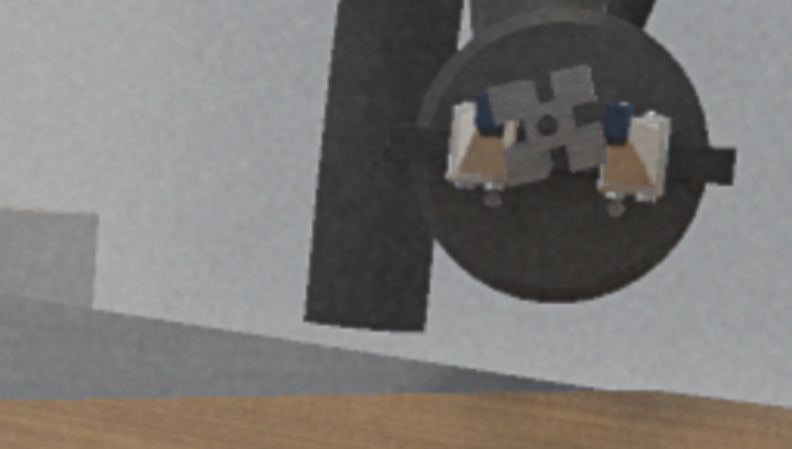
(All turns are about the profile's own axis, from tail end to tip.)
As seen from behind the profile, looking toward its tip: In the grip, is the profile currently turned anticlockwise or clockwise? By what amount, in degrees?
clockwise, 18°
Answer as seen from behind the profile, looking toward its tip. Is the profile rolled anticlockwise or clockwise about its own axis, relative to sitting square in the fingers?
clockwise
